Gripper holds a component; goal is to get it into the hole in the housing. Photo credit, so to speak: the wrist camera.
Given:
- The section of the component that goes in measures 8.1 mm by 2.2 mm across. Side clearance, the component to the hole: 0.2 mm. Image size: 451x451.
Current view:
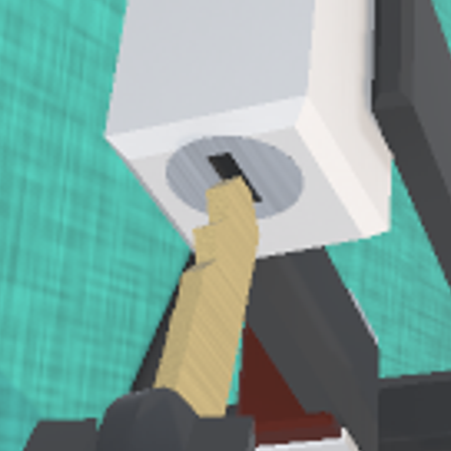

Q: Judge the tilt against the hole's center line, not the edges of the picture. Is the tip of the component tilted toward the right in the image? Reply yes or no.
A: yes
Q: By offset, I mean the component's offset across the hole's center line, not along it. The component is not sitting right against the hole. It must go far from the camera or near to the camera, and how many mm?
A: Far from the camera, by 7.8 mm.
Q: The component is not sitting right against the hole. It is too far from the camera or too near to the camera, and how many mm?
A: Too near to the camera, by 7.8 mm.
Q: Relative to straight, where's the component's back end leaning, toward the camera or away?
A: It's leaning toward the camera.
